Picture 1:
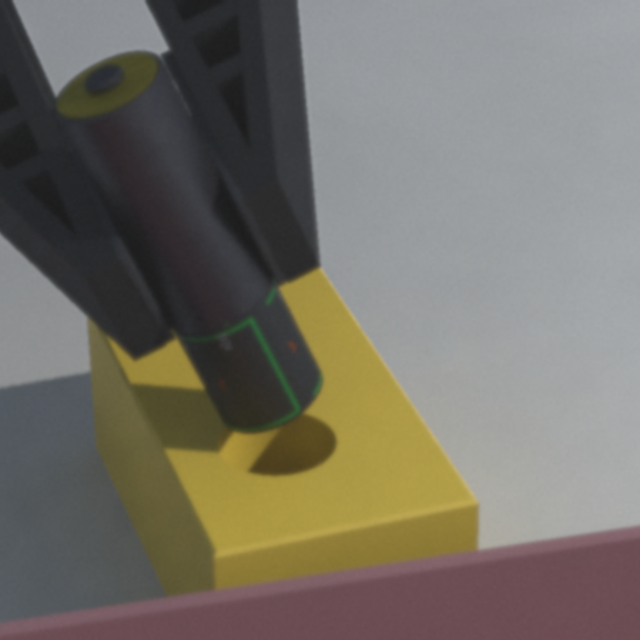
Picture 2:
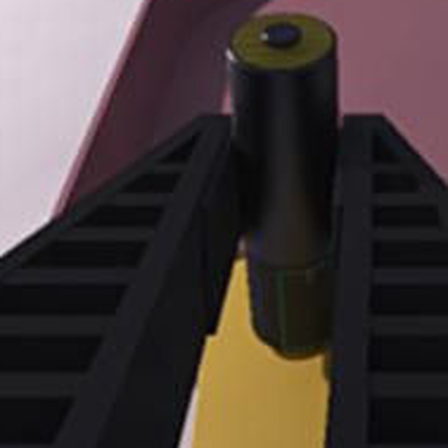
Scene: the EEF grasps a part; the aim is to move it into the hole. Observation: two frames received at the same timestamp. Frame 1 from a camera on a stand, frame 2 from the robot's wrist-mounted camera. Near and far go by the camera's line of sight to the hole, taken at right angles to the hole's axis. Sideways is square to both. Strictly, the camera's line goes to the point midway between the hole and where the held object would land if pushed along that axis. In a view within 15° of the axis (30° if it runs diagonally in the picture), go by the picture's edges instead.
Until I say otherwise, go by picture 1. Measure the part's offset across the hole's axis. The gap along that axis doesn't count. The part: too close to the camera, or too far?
Too far
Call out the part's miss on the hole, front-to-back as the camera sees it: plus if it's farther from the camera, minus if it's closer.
+3.3 mm
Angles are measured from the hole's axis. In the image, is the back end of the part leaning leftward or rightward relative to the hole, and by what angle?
Leftward, 22°
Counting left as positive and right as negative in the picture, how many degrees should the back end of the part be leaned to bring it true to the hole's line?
-22°
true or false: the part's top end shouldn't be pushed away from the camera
false
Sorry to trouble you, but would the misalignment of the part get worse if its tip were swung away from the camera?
Yes
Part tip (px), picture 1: (273, 398)
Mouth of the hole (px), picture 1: (277, 442)
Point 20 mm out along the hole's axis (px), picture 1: (273, 308)
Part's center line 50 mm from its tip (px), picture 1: (106, 84)
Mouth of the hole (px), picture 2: (313, 320)
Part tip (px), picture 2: (297, 317)
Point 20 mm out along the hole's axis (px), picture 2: (258, 229)
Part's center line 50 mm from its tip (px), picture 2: (282, 39)
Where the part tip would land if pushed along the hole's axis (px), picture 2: (309, 337)
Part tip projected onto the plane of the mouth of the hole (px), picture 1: (274, 428)
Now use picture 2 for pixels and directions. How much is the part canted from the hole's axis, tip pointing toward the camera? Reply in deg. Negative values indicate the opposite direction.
-11
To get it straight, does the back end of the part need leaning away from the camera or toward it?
Away from the camera
